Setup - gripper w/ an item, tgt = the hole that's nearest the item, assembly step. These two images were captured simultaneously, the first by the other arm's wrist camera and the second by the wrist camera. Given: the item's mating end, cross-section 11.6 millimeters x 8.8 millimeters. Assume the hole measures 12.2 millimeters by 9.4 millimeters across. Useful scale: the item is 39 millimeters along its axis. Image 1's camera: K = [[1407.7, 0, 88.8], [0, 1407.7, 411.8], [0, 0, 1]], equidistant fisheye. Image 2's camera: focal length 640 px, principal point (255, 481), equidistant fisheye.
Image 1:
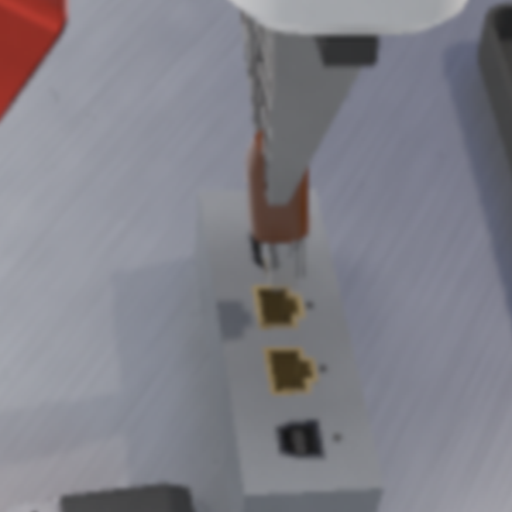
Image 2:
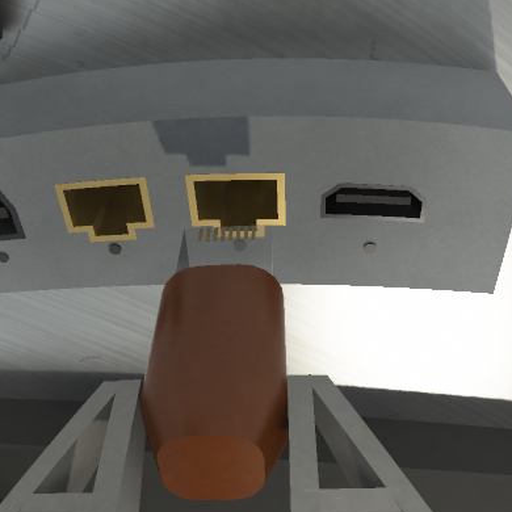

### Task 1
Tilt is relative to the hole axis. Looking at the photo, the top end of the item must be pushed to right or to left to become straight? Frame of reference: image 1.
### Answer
right
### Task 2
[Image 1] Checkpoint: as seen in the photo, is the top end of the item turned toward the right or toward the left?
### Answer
left
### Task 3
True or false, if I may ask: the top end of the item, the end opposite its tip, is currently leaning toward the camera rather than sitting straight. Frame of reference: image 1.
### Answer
False
